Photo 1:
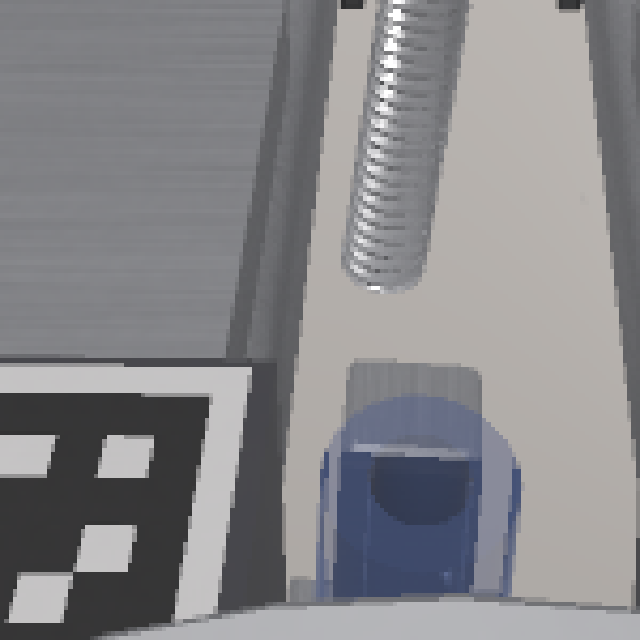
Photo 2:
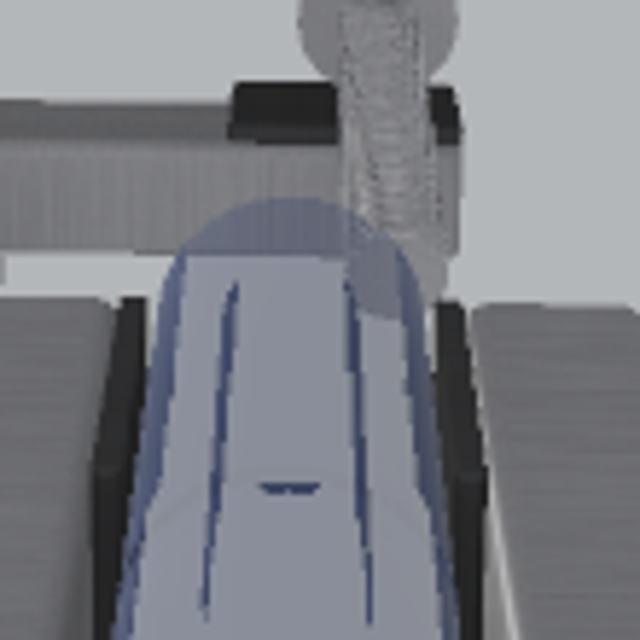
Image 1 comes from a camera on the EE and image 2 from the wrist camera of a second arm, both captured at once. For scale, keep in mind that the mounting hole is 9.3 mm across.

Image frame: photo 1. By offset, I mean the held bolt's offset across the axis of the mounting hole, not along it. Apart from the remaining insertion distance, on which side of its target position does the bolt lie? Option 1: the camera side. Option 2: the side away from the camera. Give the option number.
2

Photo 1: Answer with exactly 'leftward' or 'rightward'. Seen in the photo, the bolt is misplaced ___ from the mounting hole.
leftward

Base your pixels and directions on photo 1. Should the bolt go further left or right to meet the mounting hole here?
right

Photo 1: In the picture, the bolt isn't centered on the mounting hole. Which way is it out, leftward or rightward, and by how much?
Leftward, 4.9 mm

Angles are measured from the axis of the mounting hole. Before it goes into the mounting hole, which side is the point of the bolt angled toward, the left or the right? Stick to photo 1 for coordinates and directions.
It's angled toward the left.

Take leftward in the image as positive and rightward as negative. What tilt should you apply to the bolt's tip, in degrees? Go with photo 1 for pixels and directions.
-4°

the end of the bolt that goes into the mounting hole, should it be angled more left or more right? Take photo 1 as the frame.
right
